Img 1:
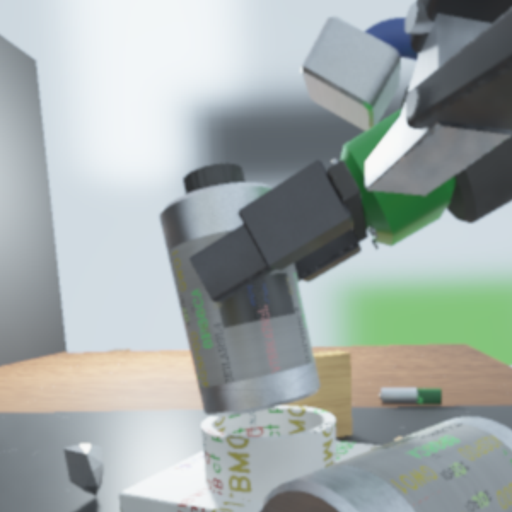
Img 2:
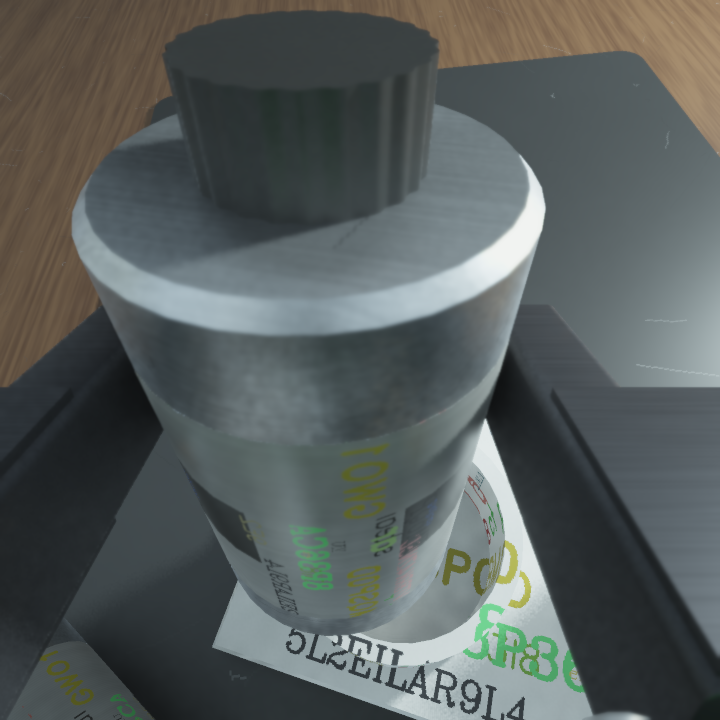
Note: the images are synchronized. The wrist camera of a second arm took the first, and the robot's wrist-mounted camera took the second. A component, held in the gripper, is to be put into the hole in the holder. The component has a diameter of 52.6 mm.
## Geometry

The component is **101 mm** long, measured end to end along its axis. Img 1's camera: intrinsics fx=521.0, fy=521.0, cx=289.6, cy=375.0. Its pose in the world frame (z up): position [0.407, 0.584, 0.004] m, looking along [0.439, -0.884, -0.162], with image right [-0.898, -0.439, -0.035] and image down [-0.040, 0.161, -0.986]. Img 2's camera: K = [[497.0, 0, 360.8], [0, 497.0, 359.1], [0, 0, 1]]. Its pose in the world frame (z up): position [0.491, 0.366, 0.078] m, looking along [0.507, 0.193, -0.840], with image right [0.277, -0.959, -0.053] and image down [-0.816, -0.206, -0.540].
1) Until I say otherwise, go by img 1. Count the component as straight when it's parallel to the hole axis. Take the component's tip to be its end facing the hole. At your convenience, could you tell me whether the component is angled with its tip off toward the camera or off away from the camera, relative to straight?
Toward
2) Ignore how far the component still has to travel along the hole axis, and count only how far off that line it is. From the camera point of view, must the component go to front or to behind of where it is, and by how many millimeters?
To behind, 15.1 mm
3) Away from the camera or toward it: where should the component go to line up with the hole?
Away from it
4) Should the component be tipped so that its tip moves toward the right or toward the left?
Its tip should move toward the left.
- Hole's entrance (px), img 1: (268, 420)
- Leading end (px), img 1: (263, 402)
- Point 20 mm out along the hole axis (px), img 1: (266, 379)
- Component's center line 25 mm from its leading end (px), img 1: (251, 347)
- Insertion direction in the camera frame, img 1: [0.04, 0.99, 0.16]
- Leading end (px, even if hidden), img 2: (338, 518)
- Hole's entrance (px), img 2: (399, 525)
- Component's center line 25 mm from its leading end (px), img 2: (334, 463)
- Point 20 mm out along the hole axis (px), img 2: (400, 502)
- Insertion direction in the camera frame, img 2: [0.05, 0.54, 0.84]
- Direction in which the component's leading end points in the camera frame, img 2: [0.00, 0.69, 0.72]
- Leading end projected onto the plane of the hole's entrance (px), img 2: (342, 531)
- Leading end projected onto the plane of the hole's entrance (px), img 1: (264, 429)
